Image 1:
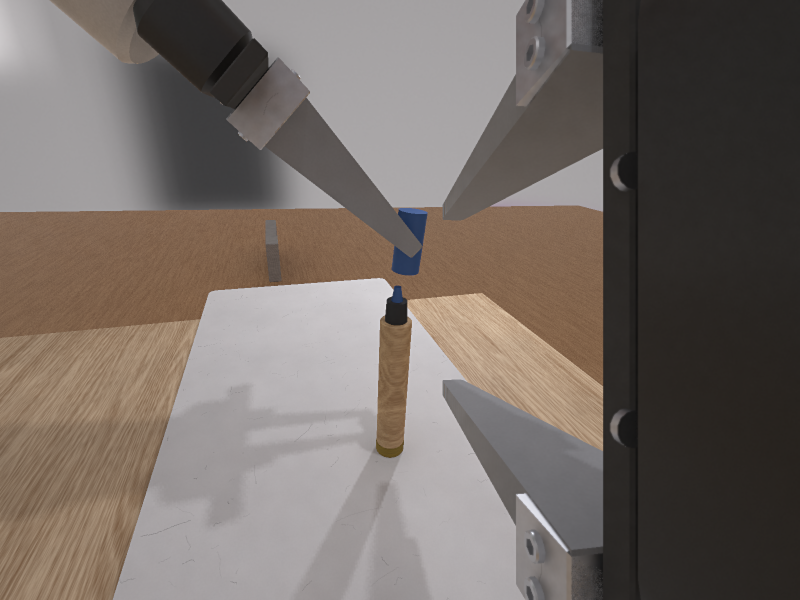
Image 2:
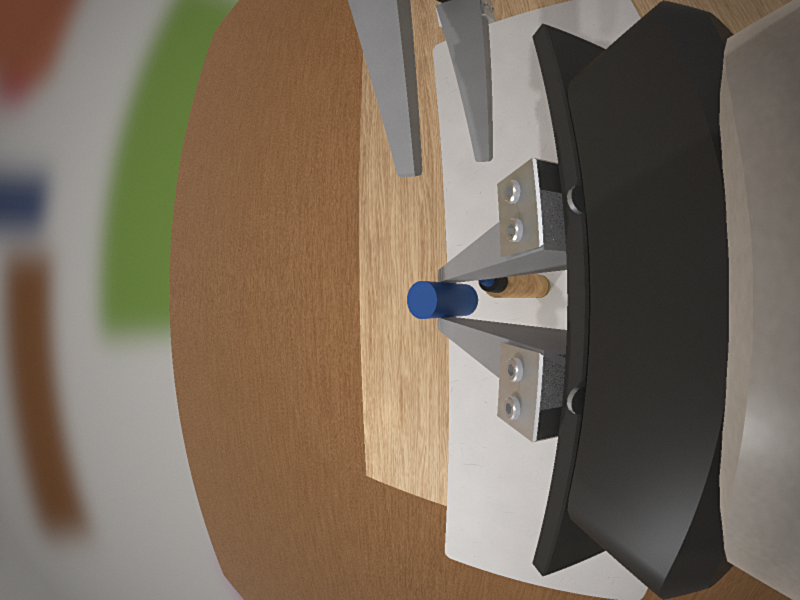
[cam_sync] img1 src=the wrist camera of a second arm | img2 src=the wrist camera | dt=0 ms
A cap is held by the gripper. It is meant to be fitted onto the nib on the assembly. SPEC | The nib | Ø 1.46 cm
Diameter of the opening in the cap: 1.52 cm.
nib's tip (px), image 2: (482,279)
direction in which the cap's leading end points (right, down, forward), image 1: [-0.12, 0.91, 0.40]
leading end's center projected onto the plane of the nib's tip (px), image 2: (469,299)
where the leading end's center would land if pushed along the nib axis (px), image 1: (404,279)
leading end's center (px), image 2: (464,300)

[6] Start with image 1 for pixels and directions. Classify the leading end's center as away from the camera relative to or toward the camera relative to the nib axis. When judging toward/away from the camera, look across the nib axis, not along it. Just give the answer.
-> away

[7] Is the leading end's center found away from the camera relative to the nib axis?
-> yes
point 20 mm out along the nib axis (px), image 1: (399,255)
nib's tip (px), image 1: (397,286)
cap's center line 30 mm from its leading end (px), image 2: (432,300)
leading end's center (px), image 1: (405,270)
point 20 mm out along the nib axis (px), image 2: (465,277)

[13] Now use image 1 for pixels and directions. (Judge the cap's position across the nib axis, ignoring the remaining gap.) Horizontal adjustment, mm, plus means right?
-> -4.0 mm
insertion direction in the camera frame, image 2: [0.62, -0.01, 0.79]

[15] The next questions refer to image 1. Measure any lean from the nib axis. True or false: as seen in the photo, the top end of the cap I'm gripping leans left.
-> False

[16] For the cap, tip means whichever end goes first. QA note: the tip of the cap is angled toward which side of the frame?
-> Left

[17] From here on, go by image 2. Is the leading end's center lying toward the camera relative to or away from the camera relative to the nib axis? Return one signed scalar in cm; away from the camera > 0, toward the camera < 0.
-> 0.75

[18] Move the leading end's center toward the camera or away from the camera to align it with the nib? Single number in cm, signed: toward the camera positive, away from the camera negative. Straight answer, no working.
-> 0.75
